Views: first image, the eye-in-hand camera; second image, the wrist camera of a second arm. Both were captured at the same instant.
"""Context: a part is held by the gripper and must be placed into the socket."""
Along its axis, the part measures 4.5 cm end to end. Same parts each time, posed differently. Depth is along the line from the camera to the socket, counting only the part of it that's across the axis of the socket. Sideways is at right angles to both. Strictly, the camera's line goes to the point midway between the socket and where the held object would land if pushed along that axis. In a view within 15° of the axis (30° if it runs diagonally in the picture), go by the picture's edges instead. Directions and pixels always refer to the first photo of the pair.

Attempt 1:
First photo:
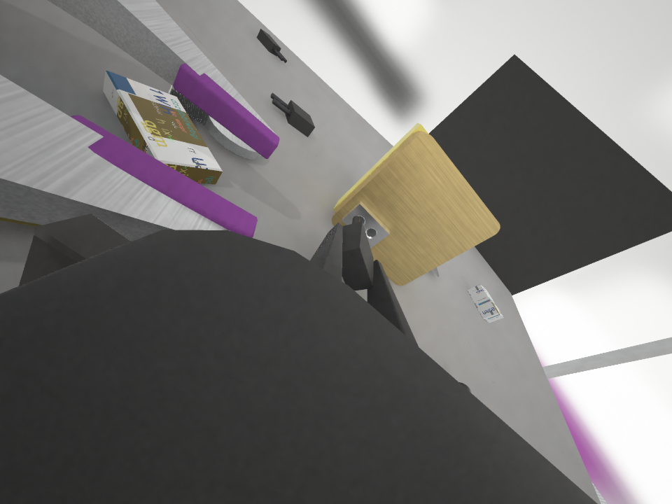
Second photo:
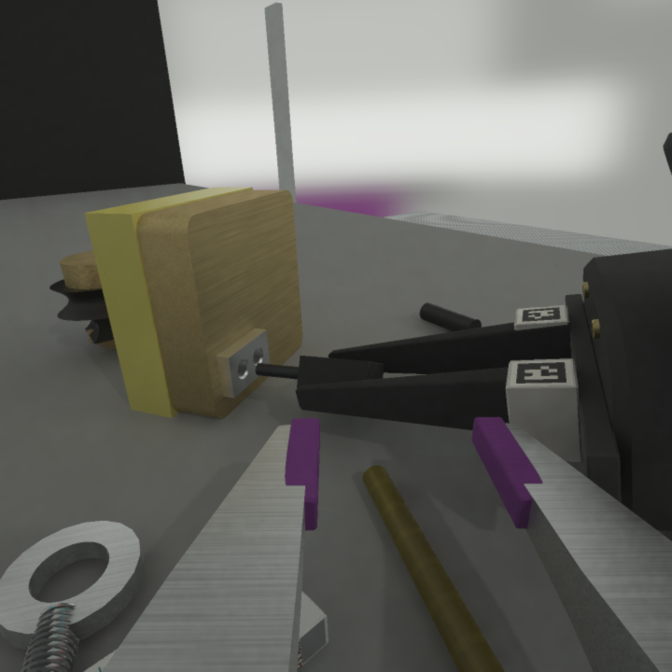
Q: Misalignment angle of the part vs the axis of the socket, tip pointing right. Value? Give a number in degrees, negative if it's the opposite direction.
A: -3.4

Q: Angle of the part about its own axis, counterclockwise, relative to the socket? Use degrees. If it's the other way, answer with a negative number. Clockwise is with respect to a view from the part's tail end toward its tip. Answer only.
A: -28.0

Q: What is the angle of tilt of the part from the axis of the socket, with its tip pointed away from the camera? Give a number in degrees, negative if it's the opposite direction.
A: -1.1

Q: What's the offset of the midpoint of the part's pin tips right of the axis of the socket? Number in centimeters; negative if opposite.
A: -0.41
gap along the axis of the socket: 0.98 cm

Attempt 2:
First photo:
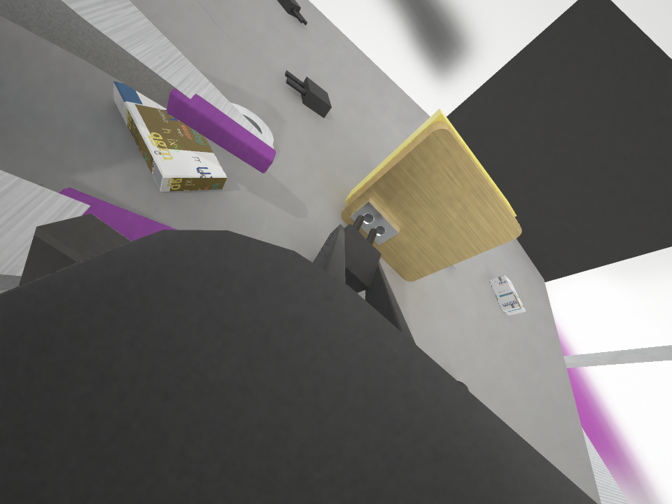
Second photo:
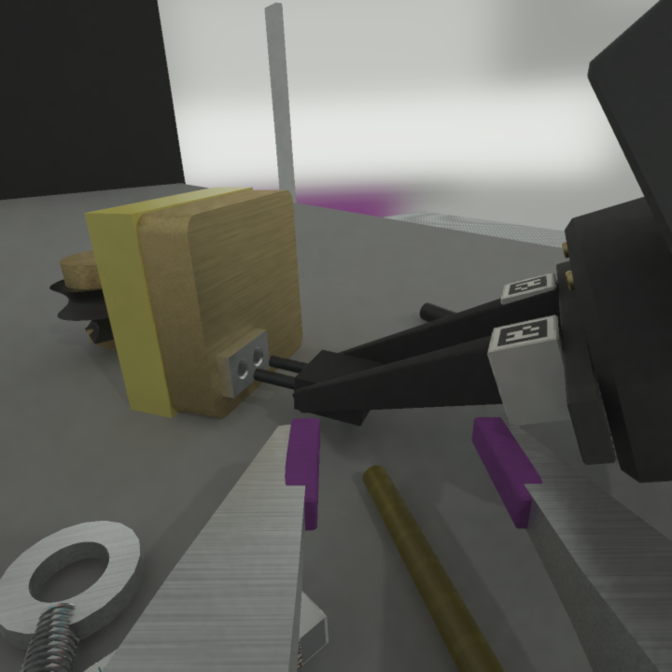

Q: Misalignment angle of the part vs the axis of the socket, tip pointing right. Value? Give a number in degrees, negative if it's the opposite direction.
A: 2.8

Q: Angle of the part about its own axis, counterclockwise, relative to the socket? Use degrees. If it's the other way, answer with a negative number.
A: 0.0

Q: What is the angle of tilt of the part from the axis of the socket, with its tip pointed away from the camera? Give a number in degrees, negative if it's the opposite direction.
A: -4.2

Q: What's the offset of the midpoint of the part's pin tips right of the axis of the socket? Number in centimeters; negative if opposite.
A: -0.42
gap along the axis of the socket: 0.98 cm

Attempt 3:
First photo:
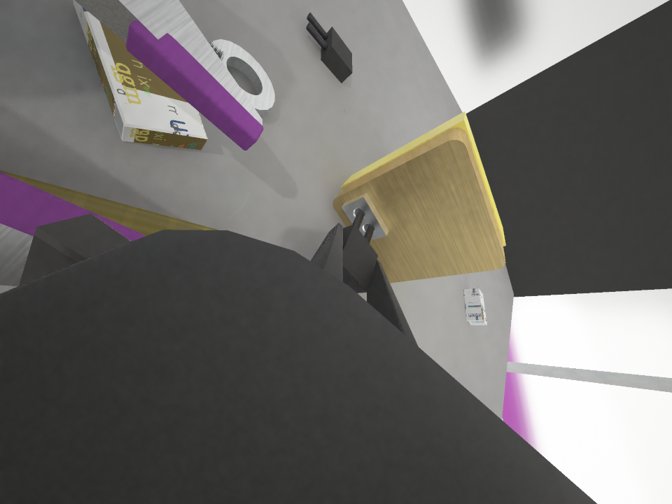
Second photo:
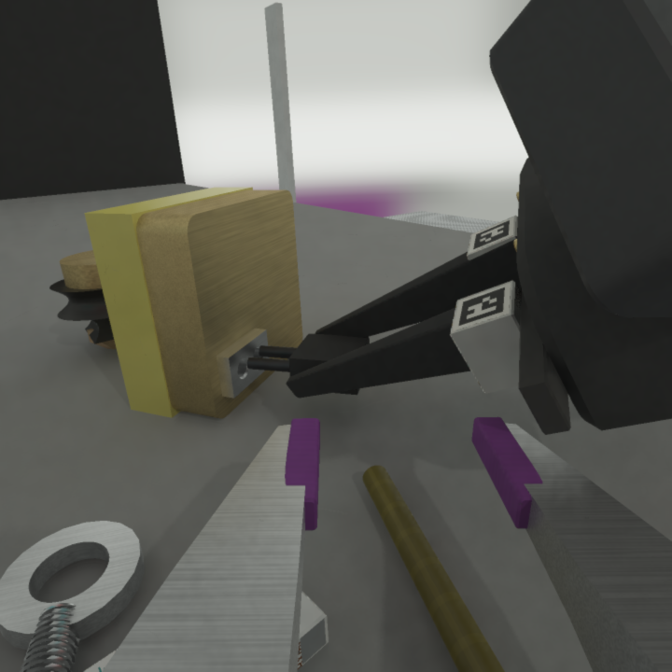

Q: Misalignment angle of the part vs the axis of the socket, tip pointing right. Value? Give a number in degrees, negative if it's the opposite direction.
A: -6.2

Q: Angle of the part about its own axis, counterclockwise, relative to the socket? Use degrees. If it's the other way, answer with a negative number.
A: -1.1

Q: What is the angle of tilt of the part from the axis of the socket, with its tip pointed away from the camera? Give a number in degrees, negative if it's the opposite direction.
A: -4.0

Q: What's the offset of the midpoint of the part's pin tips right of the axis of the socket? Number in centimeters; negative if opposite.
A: 0.12
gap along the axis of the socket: 0.28 cm
